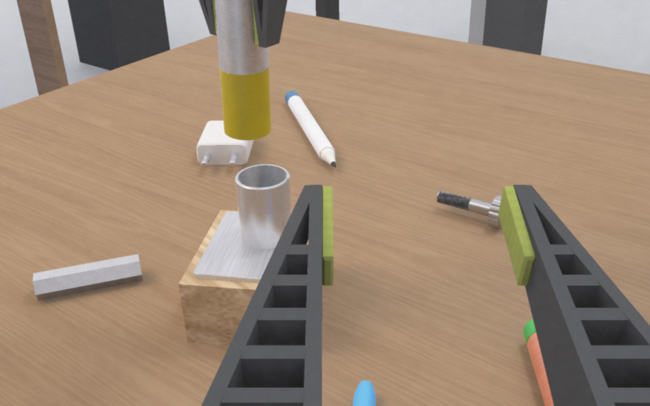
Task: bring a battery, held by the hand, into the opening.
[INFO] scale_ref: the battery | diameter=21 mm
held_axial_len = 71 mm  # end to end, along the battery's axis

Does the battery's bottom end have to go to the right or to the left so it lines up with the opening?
right

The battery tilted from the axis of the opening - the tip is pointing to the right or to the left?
left

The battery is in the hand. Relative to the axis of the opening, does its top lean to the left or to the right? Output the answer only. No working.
right

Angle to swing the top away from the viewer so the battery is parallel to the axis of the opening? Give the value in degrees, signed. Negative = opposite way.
2

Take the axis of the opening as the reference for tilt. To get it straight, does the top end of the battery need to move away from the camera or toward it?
Away

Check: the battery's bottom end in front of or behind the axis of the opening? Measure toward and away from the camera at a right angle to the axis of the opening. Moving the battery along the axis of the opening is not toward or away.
in front

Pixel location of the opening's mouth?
[262, 176]

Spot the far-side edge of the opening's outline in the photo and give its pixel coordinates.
[261, 165]

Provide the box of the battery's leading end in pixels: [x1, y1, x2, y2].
[224, 120, 271, 140]

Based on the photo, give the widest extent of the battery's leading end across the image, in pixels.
47

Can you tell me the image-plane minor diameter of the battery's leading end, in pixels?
20

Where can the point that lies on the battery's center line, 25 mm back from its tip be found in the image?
[245, 77]

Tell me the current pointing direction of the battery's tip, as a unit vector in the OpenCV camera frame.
[-0.01, 0.86, 0.52]

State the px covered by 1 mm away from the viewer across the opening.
1.0

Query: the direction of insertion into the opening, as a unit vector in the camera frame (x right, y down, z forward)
[0.03, 0.87, 0.49]

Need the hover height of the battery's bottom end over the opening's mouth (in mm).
25.5

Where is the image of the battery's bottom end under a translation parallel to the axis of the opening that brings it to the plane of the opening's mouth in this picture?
[252, 181]
